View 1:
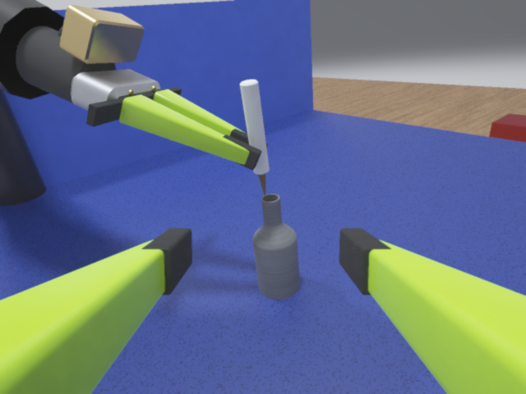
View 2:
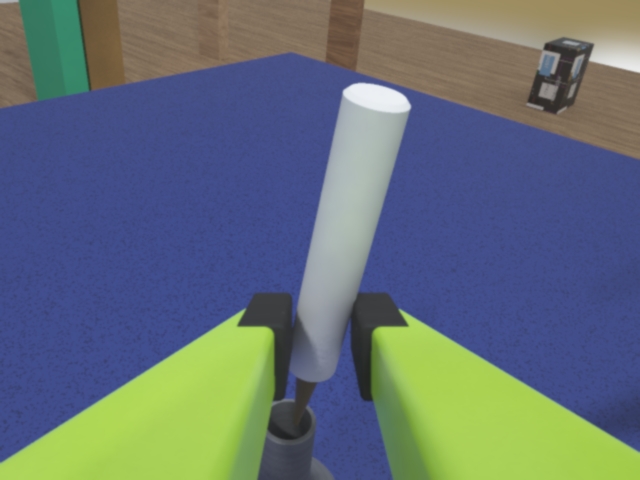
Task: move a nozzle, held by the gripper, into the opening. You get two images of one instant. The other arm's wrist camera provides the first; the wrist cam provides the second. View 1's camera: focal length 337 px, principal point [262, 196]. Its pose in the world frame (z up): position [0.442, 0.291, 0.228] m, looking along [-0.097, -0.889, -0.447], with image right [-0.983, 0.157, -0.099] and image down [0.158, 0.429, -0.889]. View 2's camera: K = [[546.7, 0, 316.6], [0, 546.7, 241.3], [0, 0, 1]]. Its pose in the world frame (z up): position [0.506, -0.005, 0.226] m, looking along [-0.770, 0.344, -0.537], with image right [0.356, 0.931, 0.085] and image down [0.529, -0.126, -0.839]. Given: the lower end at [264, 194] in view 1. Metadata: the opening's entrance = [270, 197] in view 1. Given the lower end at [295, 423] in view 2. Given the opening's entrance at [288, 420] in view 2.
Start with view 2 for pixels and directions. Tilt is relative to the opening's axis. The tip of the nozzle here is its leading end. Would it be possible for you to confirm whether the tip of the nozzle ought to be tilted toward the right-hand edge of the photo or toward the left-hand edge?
It ought to be tilted toward the right-hand edge.
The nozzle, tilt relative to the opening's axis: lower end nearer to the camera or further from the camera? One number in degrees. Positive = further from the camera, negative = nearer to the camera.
0
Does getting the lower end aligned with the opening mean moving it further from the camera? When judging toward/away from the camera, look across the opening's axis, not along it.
Yes
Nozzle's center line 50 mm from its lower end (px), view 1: [257, 140]
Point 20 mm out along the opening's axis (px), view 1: [268, 176]
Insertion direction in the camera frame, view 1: [0.10, 0.89, 0.45]
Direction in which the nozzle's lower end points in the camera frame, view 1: [0.12, 0.84, 0.53]
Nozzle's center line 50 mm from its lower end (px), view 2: [331, 282]
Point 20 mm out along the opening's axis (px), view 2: [292, 370]
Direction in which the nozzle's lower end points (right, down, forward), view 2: [-0.18, 0.83, 0.53]
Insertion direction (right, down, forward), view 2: [-0.09, 0.84, 0.54]
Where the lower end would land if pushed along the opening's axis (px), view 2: [295, 432]
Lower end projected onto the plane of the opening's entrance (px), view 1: [265, 199]
